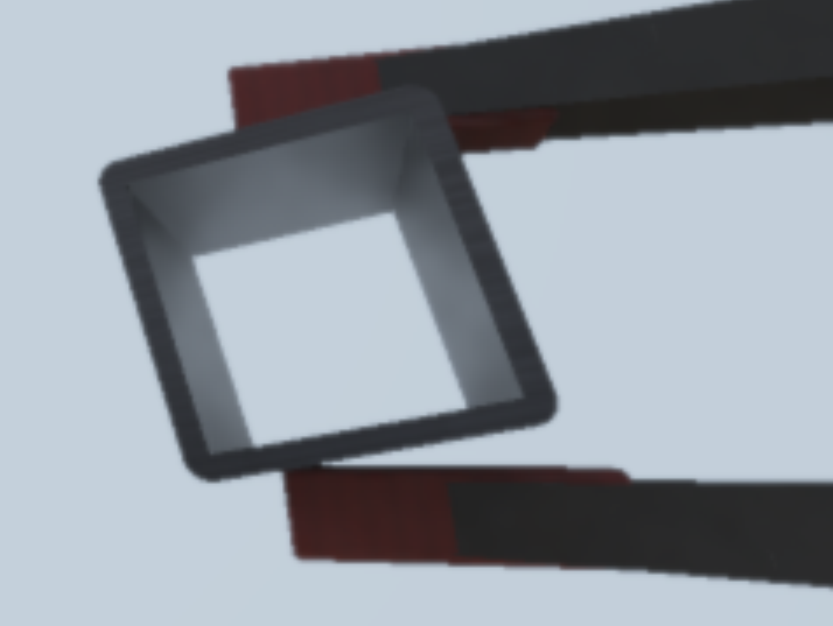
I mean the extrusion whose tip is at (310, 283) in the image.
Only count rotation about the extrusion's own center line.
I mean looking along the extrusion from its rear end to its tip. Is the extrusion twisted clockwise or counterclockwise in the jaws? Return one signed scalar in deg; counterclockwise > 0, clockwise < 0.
-10
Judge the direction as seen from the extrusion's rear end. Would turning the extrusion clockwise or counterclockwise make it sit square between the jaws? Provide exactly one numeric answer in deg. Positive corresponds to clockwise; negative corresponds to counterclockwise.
-10
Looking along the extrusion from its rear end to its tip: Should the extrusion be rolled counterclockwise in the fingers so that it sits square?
Yes
